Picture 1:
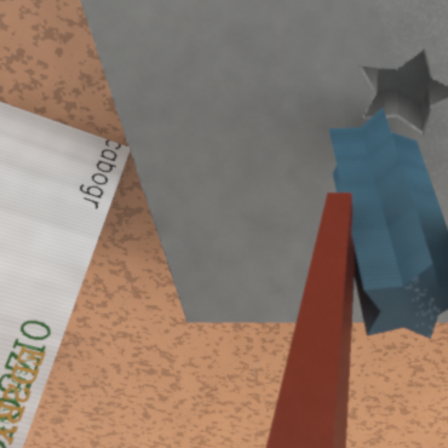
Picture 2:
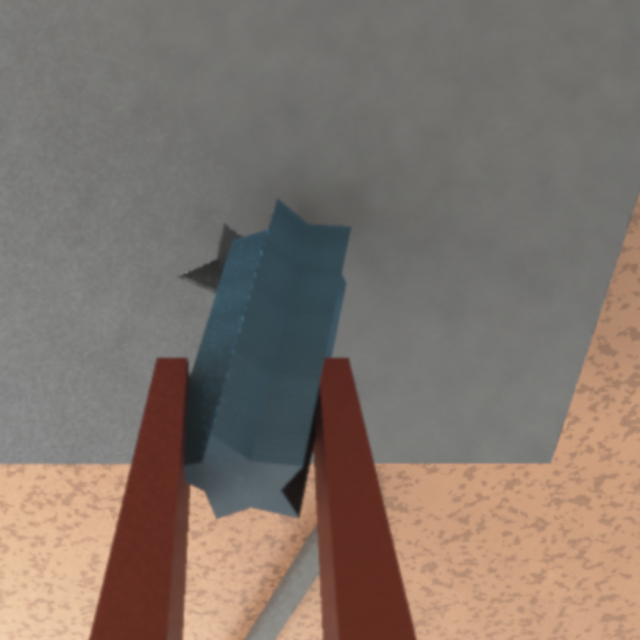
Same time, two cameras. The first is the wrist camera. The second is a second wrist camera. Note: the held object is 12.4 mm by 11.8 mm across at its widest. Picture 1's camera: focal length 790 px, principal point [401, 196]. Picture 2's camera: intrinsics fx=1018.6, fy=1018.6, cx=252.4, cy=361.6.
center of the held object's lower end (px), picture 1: [369, 146]
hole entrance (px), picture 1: [406, 93]
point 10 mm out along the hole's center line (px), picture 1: [406, 144]
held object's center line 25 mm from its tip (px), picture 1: [406, 282]
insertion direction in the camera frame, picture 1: [0.00, -0.71, 0.70]
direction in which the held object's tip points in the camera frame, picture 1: [-0.20, -0.65, 0.74]
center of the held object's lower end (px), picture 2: [296, 248]
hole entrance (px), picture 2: [247, 276]
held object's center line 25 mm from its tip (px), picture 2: [246, 448]
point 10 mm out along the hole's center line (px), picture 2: [247, 342]
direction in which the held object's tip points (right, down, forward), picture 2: [0.20, -0.74, 0.64]
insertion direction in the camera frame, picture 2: [0.00, -0.71, 0.70]
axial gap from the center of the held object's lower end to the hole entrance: 3.2 mm
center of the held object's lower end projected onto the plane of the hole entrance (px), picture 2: [295, 228]
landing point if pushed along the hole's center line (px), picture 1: [370, 131]
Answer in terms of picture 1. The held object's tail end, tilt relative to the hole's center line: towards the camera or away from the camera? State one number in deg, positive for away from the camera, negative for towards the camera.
-4
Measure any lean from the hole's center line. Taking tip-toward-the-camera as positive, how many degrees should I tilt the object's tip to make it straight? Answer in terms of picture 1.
4 degrees
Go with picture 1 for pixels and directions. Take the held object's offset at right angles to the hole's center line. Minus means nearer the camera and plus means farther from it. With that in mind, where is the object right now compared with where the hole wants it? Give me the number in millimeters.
+6.6 mm
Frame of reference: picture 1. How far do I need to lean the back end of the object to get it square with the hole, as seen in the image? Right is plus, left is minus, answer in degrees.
-11°
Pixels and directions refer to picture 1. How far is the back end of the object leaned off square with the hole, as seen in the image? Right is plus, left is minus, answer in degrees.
11°
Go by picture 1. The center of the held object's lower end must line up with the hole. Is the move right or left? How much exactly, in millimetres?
right, 4.8 mm
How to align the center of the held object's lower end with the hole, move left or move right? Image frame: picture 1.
right
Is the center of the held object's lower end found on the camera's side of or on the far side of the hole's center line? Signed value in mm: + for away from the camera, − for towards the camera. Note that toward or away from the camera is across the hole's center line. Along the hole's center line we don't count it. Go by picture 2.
-6.3
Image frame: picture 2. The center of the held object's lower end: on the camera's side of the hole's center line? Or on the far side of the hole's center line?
camera's side
